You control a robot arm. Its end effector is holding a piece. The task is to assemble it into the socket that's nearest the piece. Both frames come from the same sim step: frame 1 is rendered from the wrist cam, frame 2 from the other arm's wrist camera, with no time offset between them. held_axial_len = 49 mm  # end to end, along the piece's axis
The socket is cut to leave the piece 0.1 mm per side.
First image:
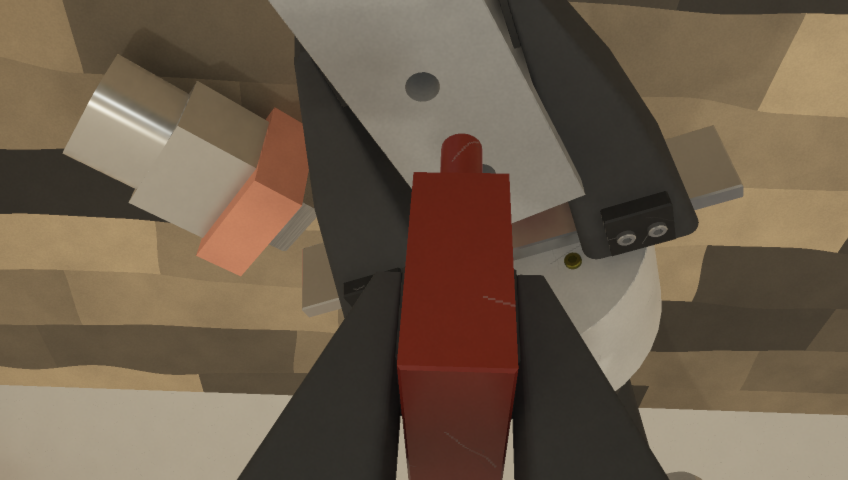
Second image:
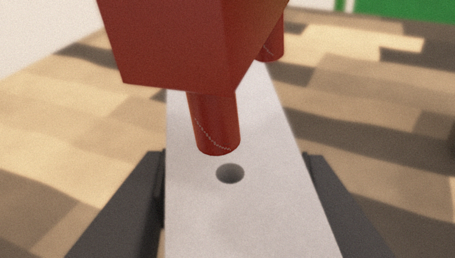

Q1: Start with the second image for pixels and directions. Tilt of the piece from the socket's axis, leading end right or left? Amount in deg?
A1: Right, 5 deg

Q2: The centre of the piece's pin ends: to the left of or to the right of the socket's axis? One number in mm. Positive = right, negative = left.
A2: 1.5

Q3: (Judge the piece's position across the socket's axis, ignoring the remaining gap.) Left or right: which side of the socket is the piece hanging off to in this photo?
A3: right

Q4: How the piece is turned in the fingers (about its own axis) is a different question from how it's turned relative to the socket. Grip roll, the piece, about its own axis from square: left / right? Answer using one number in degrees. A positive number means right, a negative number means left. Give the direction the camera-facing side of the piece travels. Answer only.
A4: 0

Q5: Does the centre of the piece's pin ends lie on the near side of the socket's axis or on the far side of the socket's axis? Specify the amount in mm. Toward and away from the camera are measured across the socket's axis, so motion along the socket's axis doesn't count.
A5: Far side, 5.7 mm

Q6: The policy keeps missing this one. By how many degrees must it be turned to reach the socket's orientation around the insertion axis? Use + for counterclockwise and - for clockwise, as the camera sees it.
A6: 27°

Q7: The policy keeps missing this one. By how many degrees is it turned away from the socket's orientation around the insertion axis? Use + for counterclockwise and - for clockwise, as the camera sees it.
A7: -27°

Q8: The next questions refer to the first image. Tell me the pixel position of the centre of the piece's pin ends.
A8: [460, 204]

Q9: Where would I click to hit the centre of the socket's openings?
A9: [453, 134]

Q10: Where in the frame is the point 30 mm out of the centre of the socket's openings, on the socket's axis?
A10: [462, 232]

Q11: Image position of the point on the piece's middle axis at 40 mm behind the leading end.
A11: [456, 400]

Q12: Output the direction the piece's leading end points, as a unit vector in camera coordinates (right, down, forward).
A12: [0.05, -0.74, 0.67]

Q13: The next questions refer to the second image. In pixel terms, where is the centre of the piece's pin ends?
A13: [246, 93]

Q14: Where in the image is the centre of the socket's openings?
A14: [238, 218]

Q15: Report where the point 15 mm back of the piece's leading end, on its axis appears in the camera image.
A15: [239, 14]

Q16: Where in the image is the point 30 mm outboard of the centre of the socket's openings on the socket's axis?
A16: [237, 105]

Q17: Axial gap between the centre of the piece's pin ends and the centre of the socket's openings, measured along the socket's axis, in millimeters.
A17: 28.6 mm

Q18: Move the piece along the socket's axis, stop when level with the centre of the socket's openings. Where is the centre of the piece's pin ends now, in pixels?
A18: [245, 198]

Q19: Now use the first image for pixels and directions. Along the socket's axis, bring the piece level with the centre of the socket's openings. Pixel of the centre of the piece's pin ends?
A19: [451, 112]

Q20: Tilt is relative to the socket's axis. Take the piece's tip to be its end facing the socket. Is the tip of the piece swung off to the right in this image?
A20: Yes.

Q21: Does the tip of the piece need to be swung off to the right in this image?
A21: No.
